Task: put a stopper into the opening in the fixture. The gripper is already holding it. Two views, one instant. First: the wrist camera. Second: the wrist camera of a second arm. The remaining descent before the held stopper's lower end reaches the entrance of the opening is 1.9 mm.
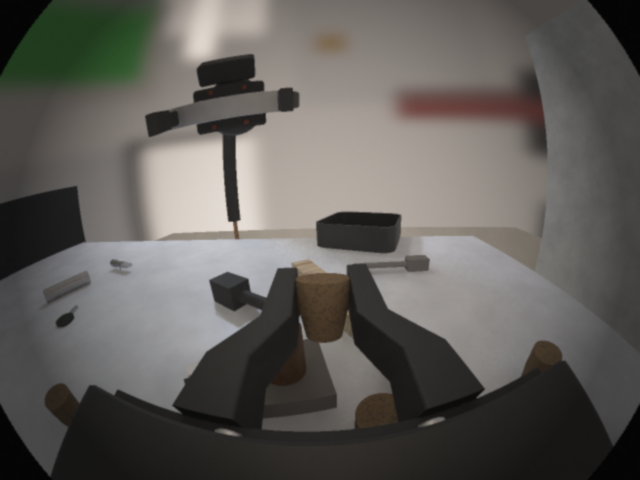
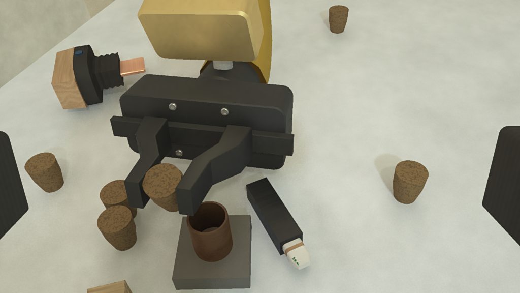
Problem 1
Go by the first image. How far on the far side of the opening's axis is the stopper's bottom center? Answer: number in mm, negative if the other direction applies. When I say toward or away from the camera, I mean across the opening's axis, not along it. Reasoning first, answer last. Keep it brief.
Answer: The first image: bottom at [324, 334], opening at [275, 328]
The second image: bottom at [174, 200], opening at [207, 217]
Let g be the gap along the axis, d the offset away from the first image's camera, and s the offset to the right in the first image
s ≈ 19.8 mm
In the first image it looks -5.9 mm out along the axis: 0.8 g + 0.6 d - 0.07 s = -5.9
In the second image it looks 13.6 mm out along the axis: 0.62 g - 0.74 d + 0.26 s = 13.6
Solving: g = 1.8 mm, d = -9.9 mm
Answer: -9.9
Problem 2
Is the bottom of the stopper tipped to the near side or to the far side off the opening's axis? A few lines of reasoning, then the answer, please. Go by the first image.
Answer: Bottom at [324, 334]
20 mm back along its center line: [322, 287]
If it were straight, that would be at [322, 291]
The difference has a component of 6.2 px to the far side
At about 1.33 px/mm, that's 6.2 / 1.33 = 4.7 mm
Its back end leans asin(4.7 / 20) = 14° that way, so its bottom points to the near side
Answer: near side
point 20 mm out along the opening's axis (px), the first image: [269, 289]
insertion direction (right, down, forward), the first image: [0.05, 0.96, 0.27]
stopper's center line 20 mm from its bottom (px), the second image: [163, 183]
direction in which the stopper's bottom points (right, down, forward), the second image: [0.12, 0.54, 0.84]
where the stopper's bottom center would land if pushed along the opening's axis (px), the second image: [175, 202]
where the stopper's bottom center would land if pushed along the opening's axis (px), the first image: [324, 337]
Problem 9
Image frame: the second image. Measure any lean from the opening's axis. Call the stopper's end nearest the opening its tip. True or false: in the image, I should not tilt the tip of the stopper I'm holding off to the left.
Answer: False
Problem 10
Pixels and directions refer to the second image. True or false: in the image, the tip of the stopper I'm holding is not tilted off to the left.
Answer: True
